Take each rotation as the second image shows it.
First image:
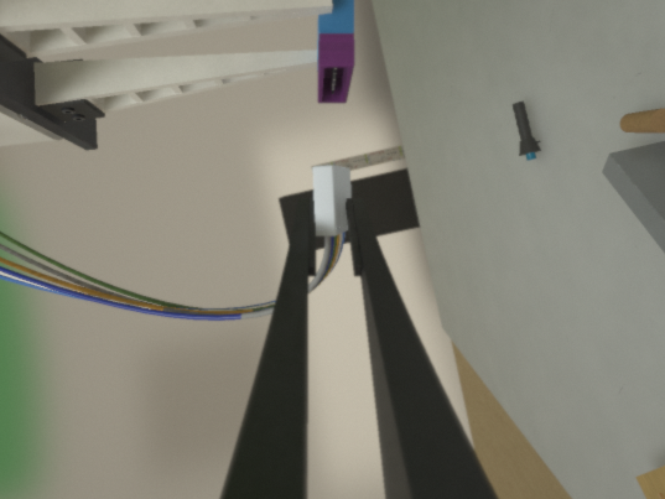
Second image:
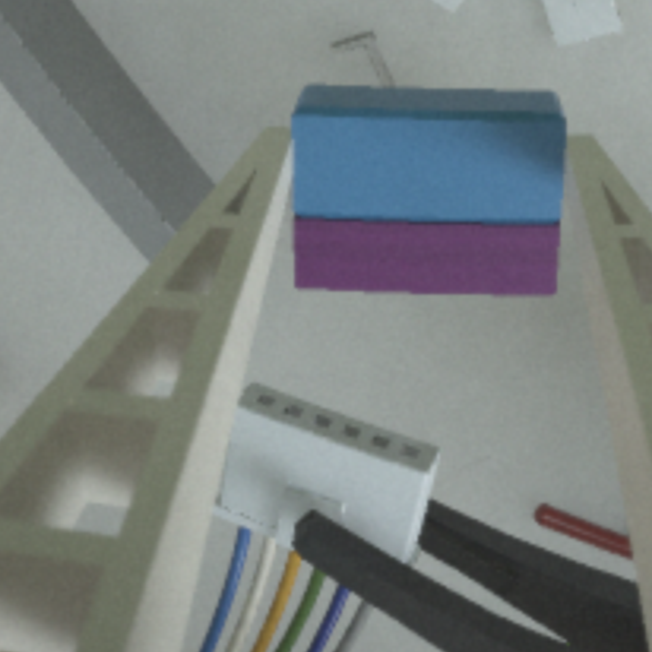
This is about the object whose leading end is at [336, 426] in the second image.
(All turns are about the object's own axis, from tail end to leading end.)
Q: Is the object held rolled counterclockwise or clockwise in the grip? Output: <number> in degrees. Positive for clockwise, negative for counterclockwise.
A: 16

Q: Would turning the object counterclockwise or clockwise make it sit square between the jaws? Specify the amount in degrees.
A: Counterclockwise, 16°
